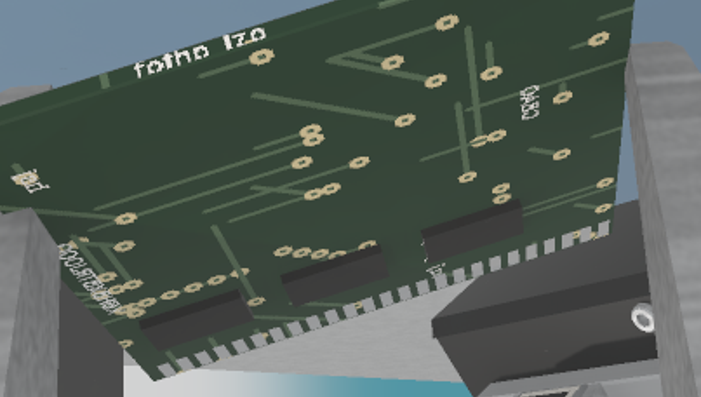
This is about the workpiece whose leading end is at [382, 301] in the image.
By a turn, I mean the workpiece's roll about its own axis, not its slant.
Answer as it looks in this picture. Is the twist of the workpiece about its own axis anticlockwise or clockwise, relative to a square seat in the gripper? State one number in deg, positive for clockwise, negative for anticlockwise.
-14
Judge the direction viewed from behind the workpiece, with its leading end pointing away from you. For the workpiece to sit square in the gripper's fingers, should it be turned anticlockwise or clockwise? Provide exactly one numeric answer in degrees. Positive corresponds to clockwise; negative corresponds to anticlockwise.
14
